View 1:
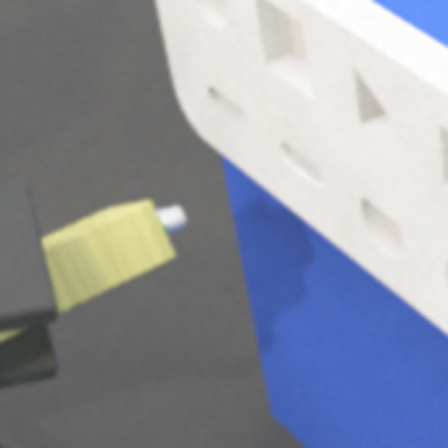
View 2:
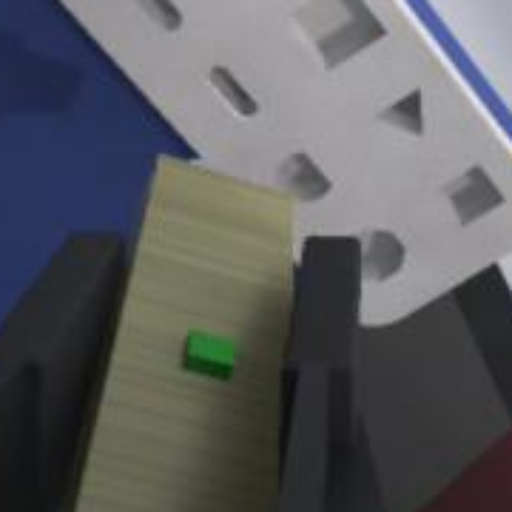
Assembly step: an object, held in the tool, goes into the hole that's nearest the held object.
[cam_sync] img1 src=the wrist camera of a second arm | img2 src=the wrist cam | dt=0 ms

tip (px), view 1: (172, 217)

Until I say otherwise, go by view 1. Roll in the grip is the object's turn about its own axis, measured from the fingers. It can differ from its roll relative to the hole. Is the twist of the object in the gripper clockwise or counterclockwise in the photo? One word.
clockwise

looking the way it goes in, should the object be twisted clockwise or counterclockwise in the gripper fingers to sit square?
counterclockwise

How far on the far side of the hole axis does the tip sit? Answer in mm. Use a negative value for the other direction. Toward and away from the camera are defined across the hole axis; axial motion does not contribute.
0.5
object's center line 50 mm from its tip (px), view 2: (183, 454)
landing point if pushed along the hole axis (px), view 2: (231, 85)

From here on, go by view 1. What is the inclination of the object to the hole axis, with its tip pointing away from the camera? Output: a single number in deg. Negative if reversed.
0
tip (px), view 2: (220, 175)
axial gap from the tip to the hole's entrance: 26.4 mm
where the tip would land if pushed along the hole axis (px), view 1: (296, 157)
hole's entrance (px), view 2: (231, 92)
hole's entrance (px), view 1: (301, 164)
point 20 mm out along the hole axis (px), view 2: (223, 158)

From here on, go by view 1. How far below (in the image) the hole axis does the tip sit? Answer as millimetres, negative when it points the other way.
-1.6

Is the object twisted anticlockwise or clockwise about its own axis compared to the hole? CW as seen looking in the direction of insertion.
anticlockwise
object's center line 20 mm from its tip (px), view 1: (71, 264)

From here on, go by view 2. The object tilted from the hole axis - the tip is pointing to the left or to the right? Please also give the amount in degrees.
0 degrees

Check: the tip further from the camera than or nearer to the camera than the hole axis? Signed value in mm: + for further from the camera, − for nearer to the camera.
-1.6

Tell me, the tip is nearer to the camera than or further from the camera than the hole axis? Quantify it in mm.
nearer, 1.6 mm
